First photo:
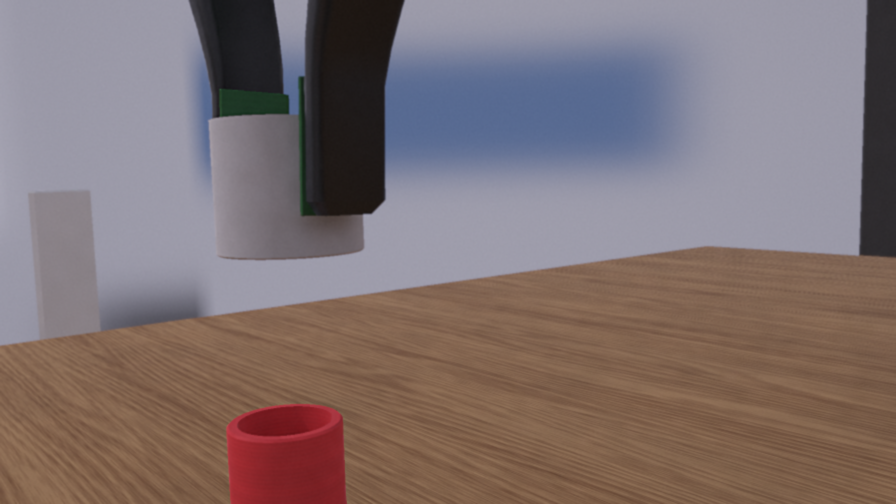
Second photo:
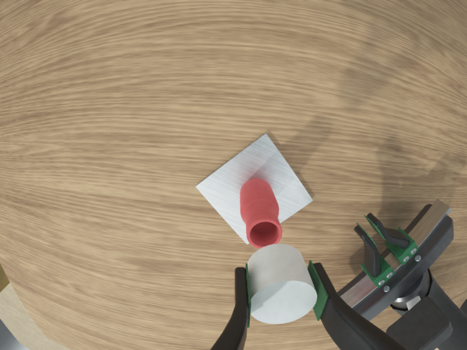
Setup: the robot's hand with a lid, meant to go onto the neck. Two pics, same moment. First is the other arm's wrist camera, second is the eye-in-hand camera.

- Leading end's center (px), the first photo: (291, 252)
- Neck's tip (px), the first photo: (285, 420)
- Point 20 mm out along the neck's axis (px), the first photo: (279, 294)
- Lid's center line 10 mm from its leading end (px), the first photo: (288, 186)
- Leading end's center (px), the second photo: (275, 266)
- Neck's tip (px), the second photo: (264, 234)
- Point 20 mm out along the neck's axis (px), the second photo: (269, 259)
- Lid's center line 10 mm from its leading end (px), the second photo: (279, 283)
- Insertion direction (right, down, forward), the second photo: [0.02, -0.29, 0.96]
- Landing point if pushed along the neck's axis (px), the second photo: (267, 231)
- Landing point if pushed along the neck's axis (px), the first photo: (299, 419)

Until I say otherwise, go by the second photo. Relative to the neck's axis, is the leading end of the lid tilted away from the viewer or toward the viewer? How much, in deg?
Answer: 0 degrees

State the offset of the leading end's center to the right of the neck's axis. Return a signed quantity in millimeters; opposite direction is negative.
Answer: 1.8

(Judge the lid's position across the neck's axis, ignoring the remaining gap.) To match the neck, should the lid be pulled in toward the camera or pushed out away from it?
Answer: Pushed out
